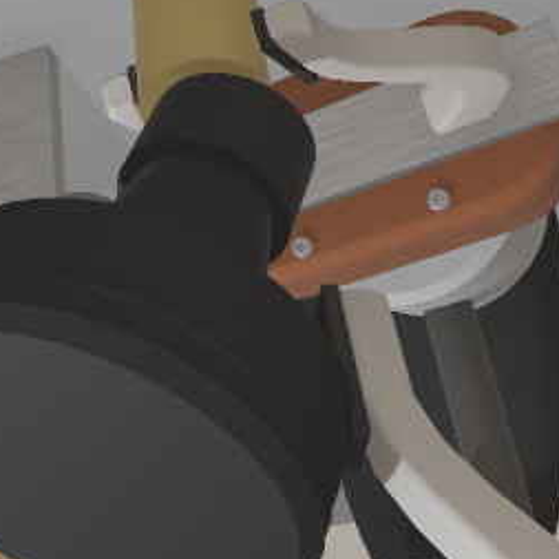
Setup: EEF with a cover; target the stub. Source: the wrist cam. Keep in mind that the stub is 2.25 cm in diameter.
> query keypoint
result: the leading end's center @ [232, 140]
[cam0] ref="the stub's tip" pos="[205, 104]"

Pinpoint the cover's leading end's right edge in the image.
[316, 150]

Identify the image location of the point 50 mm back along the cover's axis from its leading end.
[123, 384]

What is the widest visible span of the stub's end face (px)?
134 px

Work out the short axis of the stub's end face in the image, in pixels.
87 px

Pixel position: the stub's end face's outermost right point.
[272, 97]

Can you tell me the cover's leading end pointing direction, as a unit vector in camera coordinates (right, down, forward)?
[0.35, -0.62, 0.70]

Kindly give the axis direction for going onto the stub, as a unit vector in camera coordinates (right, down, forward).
[-0.03, -0.78, 0.63]

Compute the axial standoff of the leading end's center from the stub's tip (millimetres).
9.5 mm

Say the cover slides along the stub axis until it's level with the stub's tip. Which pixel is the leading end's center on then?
[227, 96]

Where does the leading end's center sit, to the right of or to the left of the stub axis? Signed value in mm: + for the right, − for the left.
3.8

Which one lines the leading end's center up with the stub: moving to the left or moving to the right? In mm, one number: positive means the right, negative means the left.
-3.8

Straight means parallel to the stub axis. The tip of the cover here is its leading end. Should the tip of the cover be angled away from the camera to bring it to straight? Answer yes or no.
no

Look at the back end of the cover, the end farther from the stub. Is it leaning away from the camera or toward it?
Toward it

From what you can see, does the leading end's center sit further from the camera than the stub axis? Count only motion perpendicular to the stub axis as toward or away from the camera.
no

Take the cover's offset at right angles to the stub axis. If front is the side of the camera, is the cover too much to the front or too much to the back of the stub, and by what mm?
Too much to the front, 1.5 mm.
